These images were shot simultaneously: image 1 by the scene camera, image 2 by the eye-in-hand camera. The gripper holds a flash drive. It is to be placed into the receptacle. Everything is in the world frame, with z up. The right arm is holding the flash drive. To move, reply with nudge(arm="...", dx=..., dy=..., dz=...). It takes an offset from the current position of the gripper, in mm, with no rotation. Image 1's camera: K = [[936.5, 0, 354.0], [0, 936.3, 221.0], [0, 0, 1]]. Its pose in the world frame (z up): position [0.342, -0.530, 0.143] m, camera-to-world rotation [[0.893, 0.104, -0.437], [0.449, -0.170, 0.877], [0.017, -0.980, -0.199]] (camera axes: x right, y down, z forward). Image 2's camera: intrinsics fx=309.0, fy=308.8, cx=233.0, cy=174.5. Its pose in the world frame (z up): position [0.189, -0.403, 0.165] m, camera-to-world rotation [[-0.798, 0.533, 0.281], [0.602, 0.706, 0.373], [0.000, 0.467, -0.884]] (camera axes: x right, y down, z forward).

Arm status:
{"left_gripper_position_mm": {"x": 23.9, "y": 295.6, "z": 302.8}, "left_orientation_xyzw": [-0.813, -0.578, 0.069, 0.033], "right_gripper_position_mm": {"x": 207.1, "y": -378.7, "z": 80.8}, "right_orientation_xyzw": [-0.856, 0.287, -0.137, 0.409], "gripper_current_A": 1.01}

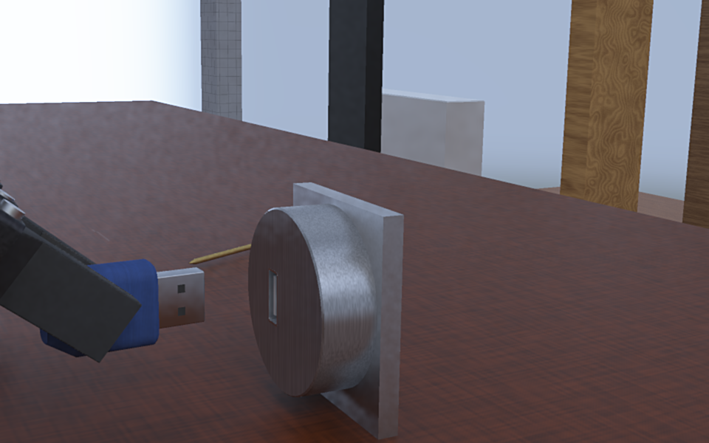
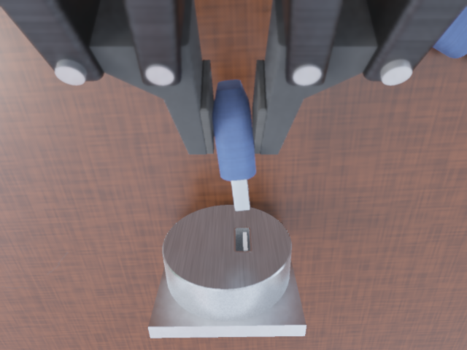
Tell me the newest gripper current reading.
1.01 A
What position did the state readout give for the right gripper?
{"x": 207.1, "y": -378.7, "z": 80.8}
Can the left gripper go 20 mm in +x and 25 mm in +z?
nudge(arm="left", dx=20.0, dy=0.0, dz=25.0)
